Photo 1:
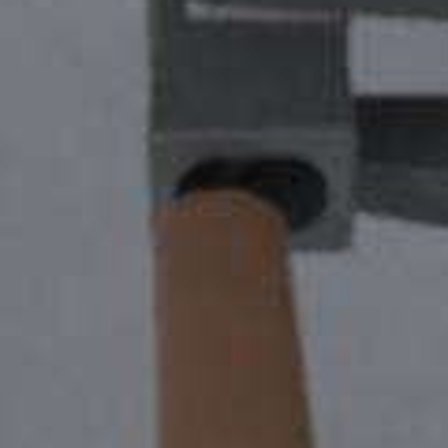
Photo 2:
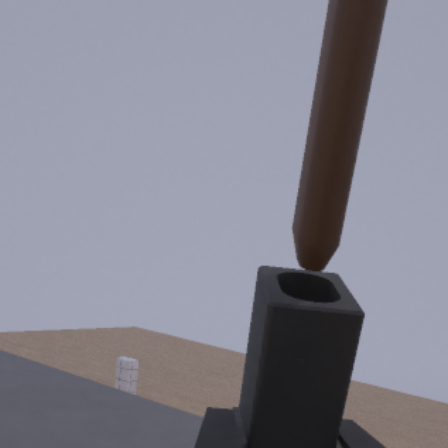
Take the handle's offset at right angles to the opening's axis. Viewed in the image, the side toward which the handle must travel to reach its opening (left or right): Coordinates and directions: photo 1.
Right

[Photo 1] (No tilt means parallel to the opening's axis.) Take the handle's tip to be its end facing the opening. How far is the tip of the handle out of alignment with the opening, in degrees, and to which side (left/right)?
3 degrees, left
